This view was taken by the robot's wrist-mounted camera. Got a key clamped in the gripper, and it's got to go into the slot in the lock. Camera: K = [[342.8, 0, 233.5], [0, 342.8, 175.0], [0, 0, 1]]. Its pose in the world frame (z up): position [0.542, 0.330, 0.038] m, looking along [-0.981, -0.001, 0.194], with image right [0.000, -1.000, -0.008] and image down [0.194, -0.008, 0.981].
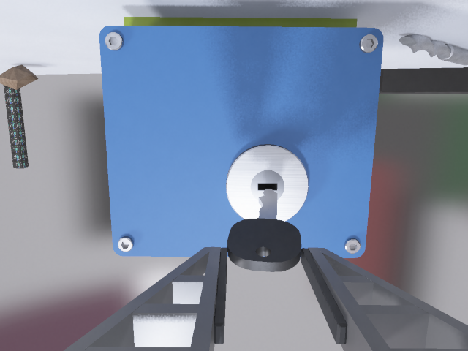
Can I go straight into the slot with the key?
Not yet. Swing the key's back end 7° to the right and 14° toward the top of the picture, pivoting on its tip. Move the key 1 mm toward the top of the picture. Then push it straight in.
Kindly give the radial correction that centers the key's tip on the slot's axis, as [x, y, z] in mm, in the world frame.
[0.0, 0.0, -0.9]
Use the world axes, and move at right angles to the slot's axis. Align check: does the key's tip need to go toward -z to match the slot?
yes
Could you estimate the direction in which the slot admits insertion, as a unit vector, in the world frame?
[-1.00, 0.00, 0.00]
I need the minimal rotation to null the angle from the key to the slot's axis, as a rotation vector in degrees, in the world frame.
[0, 14, -7]
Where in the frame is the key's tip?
(268, 191)
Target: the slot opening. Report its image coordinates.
(267, 186)
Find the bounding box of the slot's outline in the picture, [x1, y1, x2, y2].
[257, 183, 277, 190]
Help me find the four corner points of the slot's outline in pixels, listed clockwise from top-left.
(257, 183), (277, 183), (277, 190), (257, 190)
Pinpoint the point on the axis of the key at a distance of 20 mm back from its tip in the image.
(265, 221)
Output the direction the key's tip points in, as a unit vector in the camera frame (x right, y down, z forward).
[0.13, -0.43, 0.90]
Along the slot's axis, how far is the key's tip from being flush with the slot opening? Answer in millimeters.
Unclear when looking along the axis: about 0 to 8 mm. A side view would settle it.
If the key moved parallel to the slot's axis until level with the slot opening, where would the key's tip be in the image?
(267, 189)
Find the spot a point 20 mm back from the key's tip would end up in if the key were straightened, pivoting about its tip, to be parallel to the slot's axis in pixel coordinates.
(274, 207)
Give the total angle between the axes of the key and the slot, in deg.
16
